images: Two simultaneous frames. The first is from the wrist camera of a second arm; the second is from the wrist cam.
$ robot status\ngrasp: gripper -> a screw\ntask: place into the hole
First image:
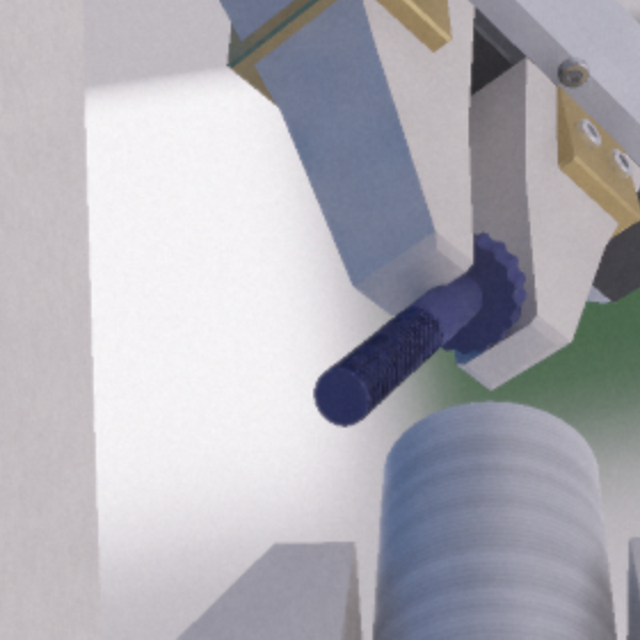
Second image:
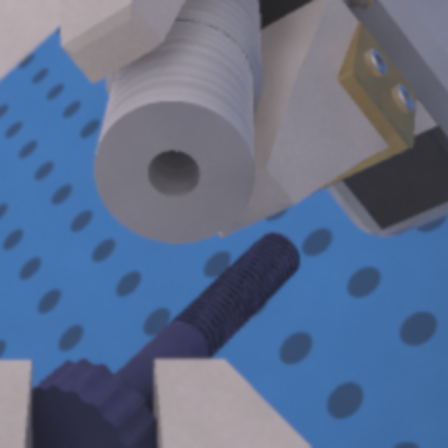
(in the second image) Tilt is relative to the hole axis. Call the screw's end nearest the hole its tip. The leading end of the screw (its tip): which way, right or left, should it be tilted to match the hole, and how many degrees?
Left, 30°

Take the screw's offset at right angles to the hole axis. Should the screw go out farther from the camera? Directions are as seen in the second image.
No

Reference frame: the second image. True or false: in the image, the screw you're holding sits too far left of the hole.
False
